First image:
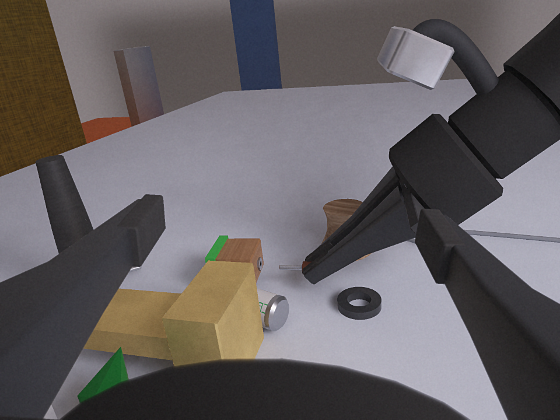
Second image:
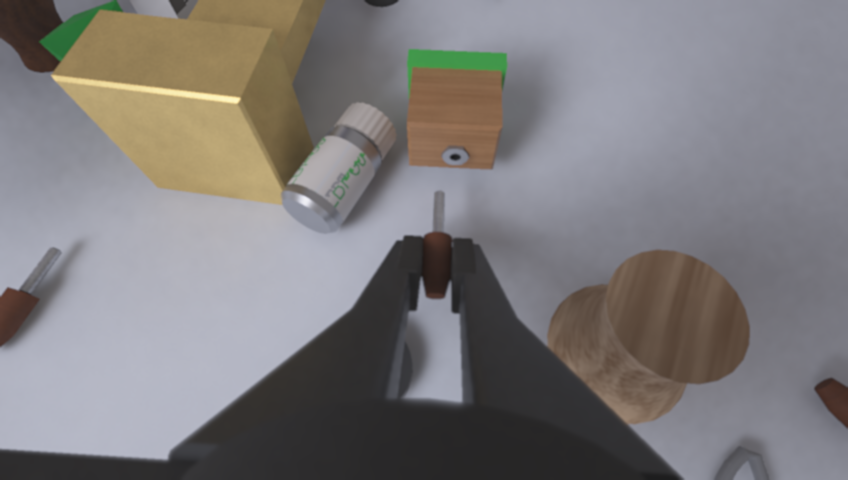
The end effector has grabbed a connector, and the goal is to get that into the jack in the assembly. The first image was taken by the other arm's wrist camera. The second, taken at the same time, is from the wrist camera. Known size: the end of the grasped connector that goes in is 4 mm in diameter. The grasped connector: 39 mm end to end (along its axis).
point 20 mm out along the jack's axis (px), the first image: [285, 263]
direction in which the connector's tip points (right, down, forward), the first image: [-0.98, 0.00, 0.18]
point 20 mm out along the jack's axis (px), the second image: [453, 202]
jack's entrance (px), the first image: [260, 263]
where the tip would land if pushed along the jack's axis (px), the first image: [259, 267]
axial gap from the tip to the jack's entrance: 16 mm
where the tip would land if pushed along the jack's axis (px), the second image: [441, 156]
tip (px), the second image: [439, 192]
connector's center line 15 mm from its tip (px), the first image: [298, 267]
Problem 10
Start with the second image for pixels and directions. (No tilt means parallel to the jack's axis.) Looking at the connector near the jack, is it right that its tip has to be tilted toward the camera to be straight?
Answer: No
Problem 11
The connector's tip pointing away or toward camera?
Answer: toward
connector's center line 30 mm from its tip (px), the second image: [436, 270]
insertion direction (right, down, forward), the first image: [-0.98, 0.02, 0.20]
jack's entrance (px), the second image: [455, 157]
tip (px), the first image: [279, 267]
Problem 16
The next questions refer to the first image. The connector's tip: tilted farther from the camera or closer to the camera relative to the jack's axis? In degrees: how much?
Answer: closer, 2°
